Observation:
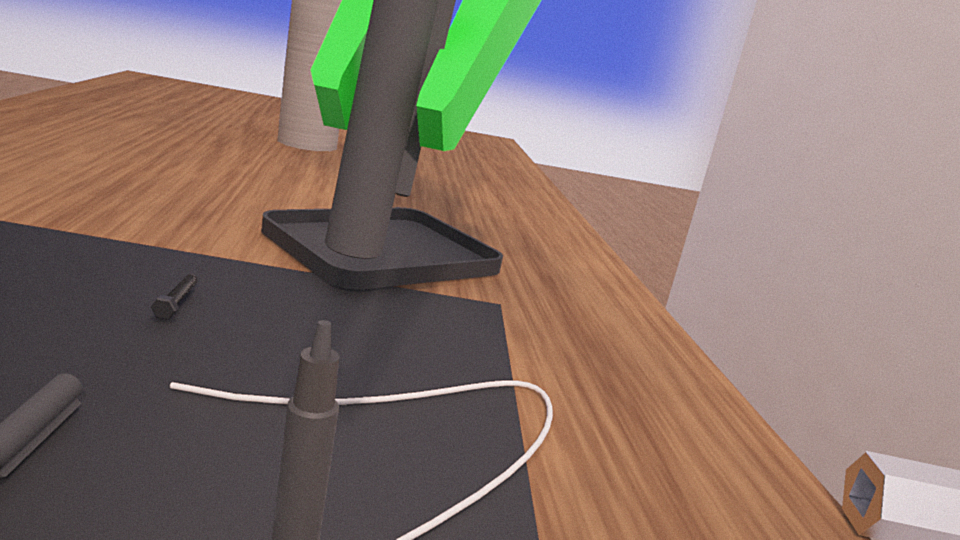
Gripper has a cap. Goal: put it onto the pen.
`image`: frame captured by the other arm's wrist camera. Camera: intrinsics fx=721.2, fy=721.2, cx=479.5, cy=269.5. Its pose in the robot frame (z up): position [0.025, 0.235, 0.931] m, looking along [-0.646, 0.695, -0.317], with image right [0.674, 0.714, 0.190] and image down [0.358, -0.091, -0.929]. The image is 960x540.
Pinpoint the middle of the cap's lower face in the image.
(353, 248)
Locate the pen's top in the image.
(324, 322)
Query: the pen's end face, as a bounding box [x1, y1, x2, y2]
[318, 320, 331, 325]
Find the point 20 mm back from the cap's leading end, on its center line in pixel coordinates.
(378, 130)
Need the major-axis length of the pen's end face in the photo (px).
13
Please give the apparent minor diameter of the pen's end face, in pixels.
5
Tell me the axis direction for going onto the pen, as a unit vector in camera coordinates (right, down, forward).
[-0.19, 0.93, 0.32]
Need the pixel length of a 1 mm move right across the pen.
6.4
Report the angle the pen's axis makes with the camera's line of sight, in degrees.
65.5
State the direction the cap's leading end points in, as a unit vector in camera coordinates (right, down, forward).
[-0.25, 0.92, 0.31]
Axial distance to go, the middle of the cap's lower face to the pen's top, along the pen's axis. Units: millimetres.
10 mm
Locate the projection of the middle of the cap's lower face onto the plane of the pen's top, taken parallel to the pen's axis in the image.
(345, 304)
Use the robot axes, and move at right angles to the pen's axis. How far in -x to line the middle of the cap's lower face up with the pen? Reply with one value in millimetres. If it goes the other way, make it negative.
-5
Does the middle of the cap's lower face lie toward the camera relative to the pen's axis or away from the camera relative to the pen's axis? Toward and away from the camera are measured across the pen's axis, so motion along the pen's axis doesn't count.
Away
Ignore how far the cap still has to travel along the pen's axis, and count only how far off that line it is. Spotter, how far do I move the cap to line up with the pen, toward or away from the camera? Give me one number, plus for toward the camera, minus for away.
+8 mm
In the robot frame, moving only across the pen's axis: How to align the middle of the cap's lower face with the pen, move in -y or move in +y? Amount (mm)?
7 mm -y
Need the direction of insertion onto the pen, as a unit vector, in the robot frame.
[0.00, 0.00, -1.00]
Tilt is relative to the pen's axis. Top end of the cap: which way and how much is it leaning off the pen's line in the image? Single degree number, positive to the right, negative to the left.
3.7°
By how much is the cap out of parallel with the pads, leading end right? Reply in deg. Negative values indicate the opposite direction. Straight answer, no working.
-4.6
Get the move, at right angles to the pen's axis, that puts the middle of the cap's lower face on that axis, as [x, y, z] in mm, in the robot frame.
[5.0, -7.2, 0.0]
